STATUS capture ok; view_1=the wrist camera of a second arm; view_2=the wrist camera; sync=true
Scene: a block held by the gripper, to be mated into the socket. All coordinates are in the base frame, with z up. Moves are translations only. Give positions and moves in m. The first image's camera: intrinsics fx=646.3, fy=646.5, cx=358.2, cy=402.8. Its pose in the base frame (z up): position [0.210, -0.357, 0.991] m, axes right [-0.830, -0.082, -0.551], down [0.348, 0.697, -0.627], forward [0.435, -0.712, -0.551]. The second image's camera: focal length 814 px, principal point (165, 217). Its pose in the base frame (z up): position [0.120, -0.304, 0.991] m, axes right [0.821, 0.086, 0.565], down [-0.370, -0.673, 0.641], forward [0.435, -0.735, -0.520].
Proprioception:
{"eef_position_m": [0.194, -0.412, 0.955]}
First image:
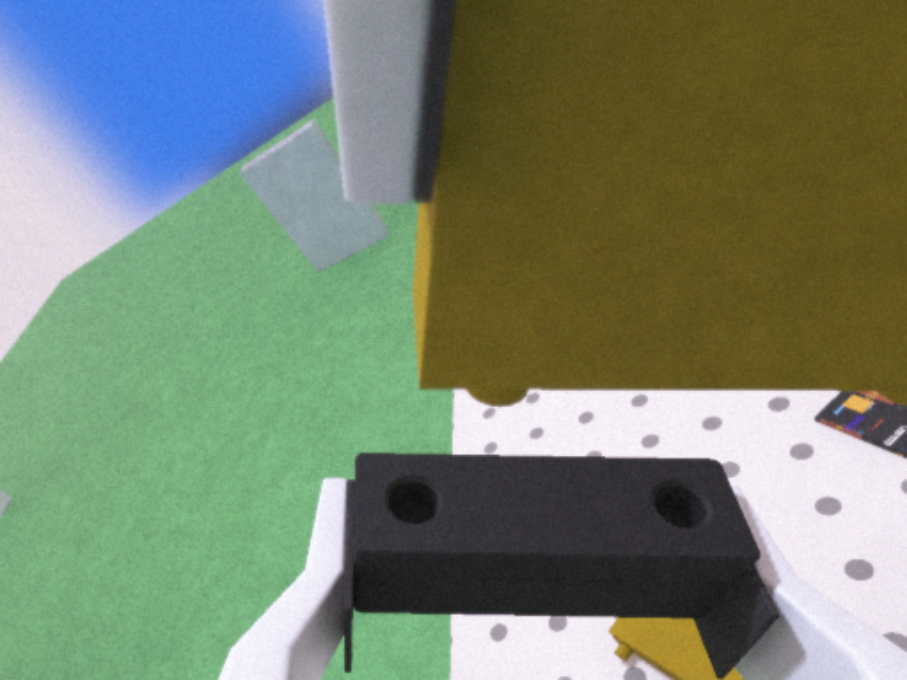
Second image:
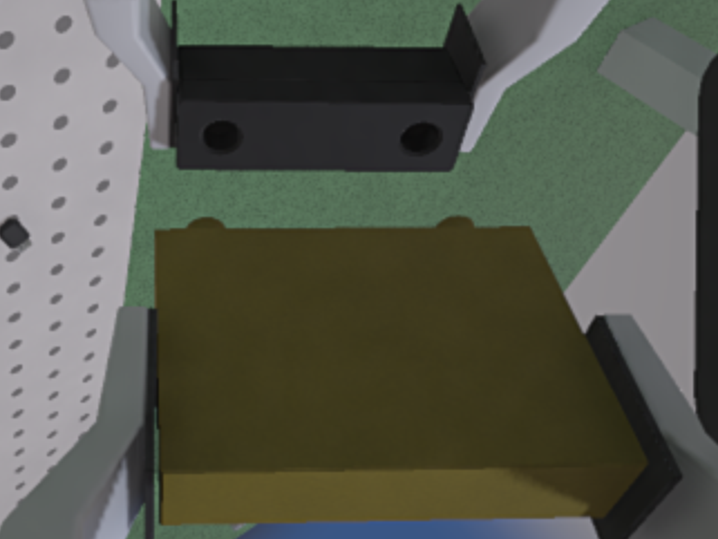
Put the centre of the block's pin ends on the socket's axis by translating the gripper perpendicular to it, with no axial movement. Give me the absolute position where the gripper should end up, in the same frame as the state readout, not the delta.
[0.199, -0.422, 0.959]
